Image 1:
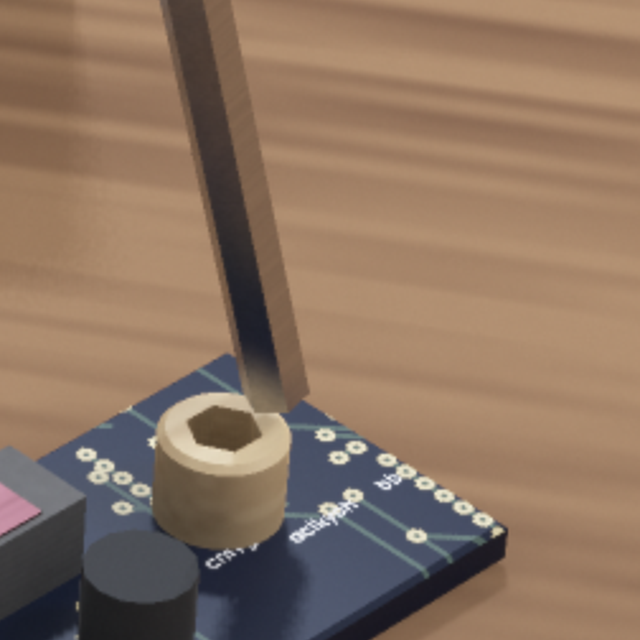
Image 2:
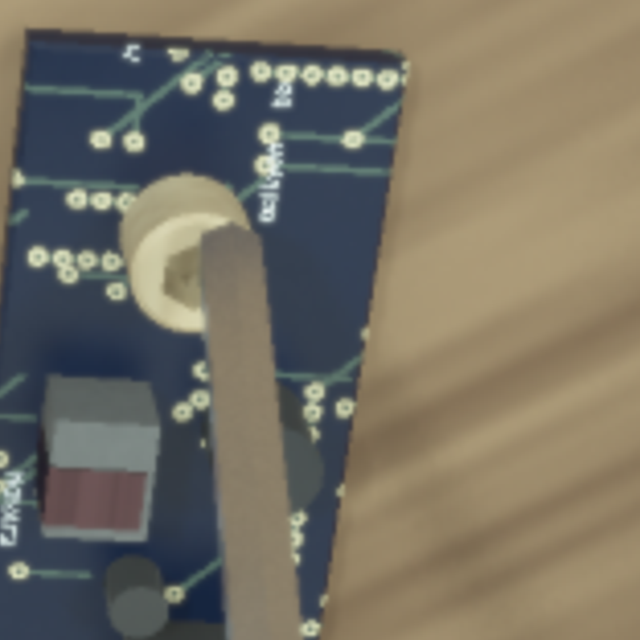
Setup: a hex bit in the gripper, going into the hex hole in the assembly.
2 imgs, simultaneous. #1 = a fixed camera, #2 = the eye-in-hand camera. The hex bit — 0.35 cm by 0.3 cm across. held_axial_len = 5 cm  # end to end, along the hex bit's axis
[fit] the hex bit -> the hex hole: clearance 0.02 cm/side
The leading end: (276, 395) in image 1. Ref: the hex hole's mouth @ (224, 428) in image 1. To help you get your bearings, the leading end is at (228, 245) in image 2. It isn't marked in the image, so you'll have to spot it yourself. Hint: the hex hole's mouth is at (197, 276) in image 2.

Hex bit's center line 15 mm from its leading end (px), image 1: (232, 180)
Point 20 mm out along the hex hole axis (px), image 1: (249, 102)
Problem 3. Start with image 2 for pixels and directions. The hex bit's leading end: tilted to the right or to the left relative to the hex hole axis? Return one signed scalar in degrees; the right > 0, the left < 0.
9
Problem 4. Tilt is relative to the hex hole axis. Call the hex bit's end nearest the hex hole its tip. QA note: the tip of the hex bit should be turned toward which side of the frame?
Left
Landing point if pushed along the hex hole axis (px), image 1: (274, 417)
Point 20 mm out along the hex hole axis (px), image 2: (260, 476)
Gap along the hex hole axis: 1.5 mm
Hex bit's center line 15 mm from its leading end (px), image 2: (247, 451)
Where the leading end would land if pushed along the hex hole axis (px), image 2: (224, 232)
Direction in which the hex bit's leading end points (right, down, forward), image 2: [0.08, -0.56, 0.83]
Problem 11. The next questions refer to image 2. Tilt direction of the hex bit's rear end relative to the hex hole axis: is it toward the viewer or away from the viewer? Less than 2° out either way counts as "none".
Away
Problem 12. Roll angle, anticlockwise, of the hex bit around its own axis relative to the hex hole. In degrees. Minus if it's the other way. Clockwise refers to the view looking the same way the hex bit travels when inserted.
4
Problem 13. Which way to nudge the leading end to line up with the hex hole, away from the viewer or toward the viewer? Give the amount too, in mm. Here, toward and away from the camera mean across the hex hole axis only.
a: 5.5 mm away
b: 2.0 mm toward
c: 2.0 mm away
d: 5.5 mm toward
c
